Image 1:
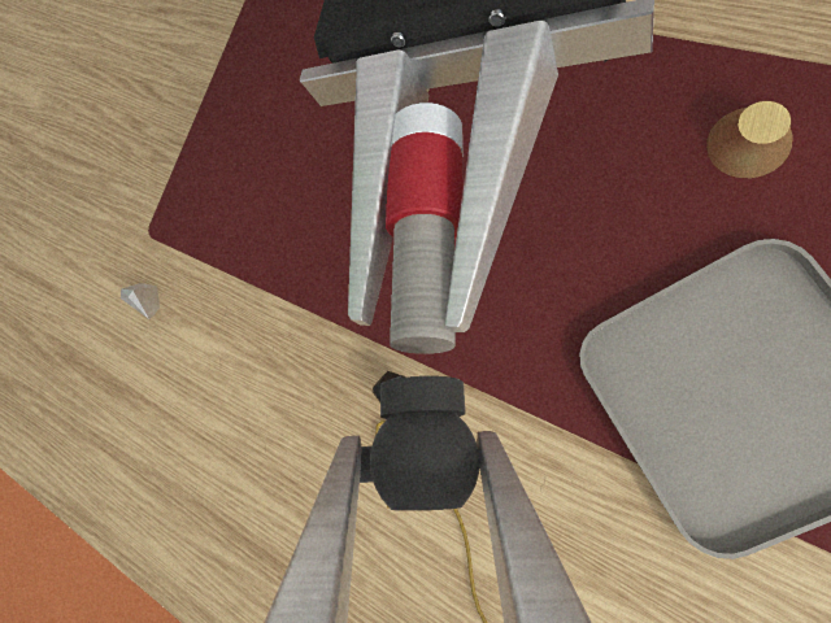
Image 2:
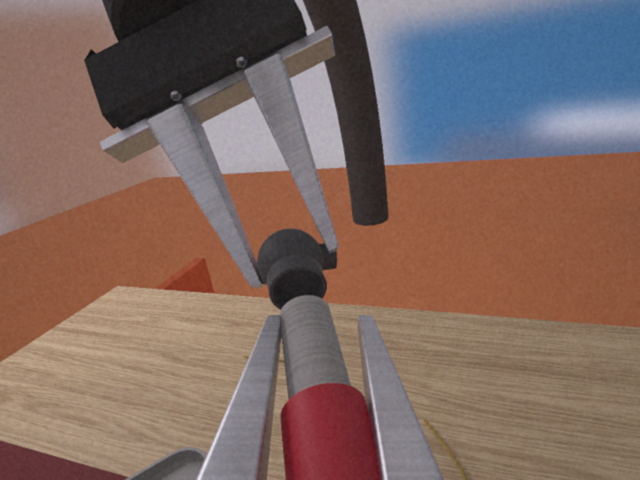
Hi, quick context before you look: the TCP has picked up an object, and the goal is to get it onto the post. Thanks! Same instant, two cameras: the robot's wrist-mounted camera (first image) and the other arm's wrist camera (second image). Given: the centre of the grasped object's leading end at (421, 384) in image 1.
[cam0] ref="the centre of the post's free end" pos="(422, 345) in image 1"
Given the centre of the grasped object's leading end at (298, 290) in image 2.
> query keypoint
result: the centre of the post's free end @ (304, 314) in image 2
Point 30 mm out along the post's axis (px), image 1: (420, 455)
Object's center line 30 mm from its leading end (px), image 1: (426, 502)
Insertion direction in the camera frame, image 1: [0.02, -0.94, 0.33]
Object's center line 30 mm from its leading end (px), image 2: (287, 249)
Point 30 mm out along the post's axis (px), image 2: (295, 265)
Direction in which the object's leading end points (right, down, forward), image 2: [0.22, 0.51, -0.83]
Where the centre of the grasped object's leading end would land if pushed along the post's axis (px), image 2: (302, 311)
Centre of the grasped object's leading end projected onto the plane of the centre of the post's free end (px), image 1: (422, 343)
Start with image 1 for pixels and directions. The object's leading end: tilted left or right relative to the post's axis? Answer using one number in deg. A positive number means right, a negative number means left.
-3
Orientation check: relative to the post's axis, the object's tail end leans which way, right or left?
Right
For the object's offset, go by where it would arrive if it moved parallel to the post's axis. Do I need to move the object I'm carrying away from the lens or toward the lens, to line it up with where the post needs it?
I need to move it away from the lens.
